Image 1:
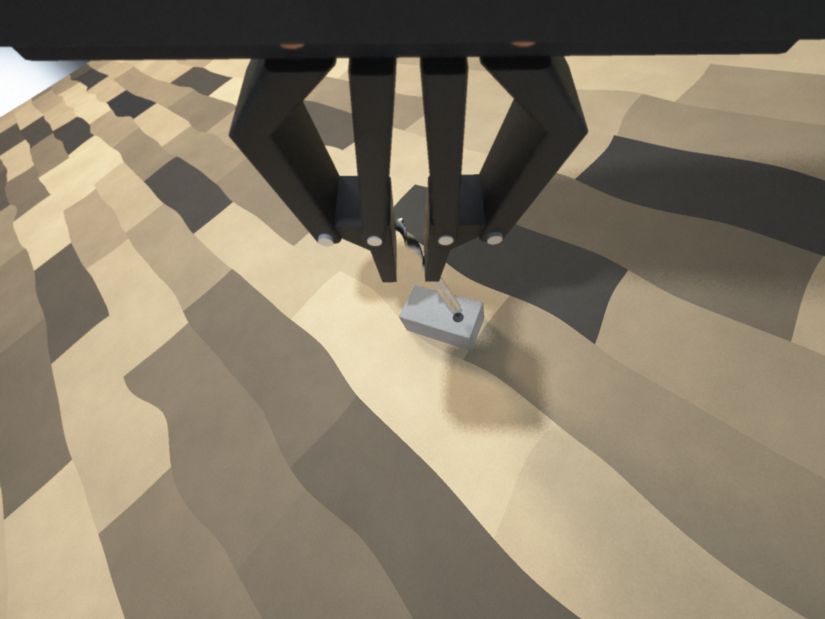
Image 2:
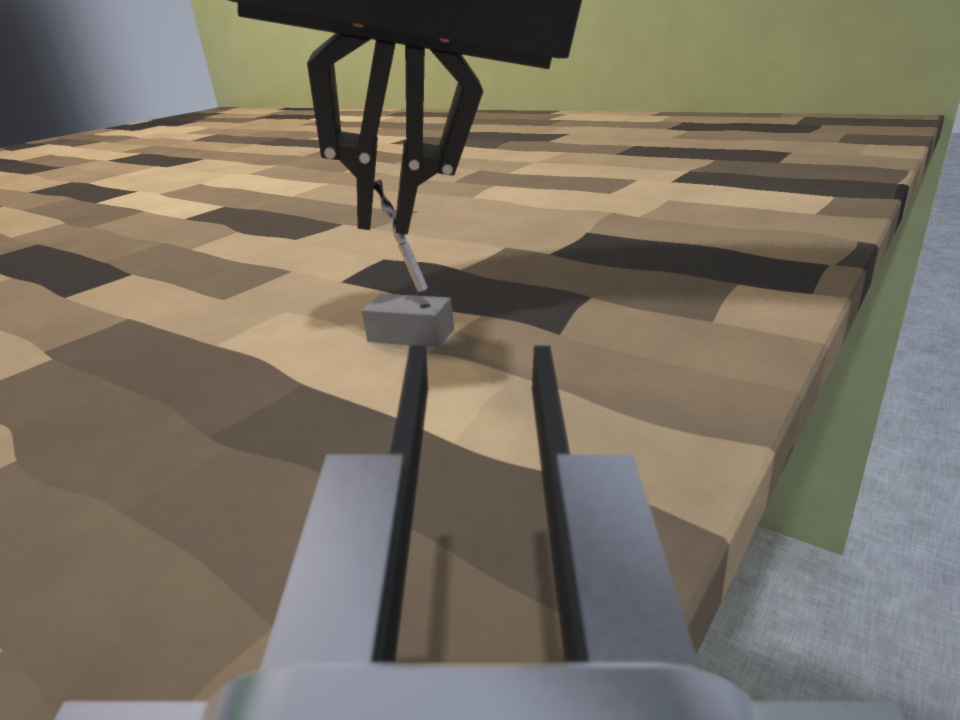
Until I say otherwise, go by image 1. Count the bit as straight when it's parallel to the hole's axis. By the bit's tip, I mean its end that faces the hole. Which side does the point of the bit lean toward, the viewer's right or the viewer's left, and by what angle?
The viewer's right, 14°
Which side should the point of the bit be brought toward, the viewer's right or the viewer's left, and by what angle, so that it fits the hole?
The viewer's left, 14°
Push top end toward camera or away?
toward
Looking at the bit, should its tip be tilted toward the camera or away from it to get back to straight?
away
